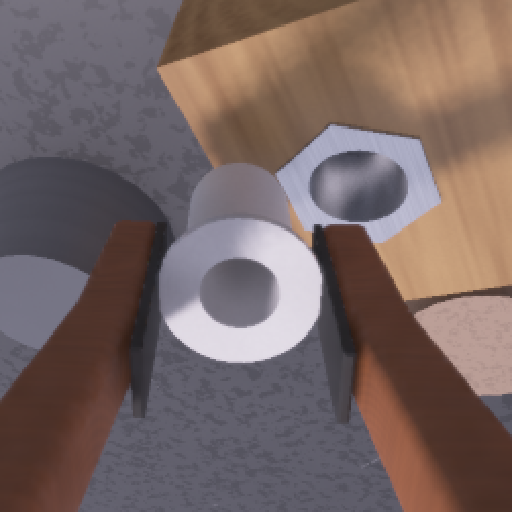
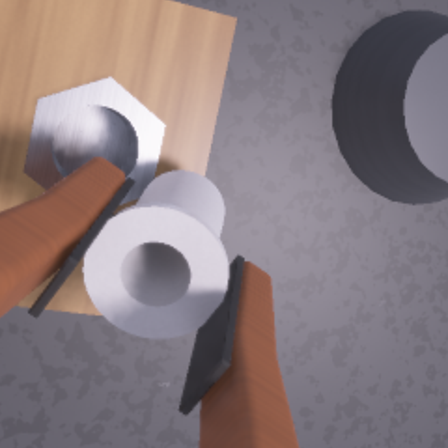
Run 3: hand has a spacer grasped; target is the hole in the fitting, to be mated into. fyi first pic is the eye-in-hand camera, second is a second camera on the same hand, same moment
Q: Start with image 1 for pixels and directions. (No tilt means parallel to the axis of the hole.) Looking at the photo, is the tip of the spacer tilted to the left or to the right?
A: To the left.
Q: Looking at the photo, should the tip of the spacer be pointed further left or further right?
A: It should be pointed further right.
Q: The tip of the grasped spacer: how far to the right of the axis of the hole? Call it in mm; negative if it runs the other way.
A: -23.5
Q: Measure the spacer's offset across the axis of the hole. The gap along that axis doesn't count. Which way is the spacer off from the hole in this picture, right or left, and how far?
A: Left, 23.5 mm
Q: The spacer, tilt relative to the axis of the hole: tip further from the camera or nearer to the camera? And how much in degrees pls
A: further, 21°
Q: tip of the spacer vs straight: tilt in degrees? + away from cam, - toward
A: +21°
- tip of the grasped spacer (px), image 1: [238, 208]
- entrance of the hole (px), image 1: [357, 188]
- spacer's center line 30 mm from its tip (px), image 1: [239, 282]
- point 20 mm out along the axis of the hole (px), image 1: [355, 259]
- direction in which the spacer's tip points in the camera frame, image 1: [0.05, -0.42, 0.91]
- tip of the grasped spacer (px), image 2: [182, 210]
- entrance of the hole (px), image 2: [96, 147]
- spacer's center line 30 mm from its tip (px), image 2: [159, 266]
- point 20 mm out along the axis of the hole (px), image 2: [100, 153]
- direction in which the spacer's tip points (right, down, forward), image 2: [0.01, -0.26, 0.97]
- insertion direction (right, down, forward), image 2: [-0.31, -0.06, 0.95]
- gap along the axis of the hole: 10.1 mm
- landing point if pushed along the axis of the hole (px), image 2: [175, 204]
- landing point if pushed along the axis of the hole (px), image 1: [244, 175]
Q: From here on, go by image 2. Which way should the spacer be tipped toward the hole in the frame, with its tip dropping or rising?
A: dropping
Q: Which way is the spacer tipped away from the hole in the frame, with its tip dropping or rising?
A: rising
